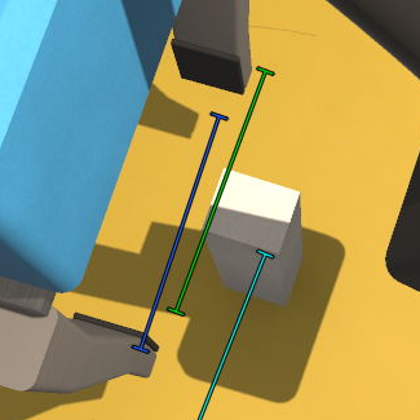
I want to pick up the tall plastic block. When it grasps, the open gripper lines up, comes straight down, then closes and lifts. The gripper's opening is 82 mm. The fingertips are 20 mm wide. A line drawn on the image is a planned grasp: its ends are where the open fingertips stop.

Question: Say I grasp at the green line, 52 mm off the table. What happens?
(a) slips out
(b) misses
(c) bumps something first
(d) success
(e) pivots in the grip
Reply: d
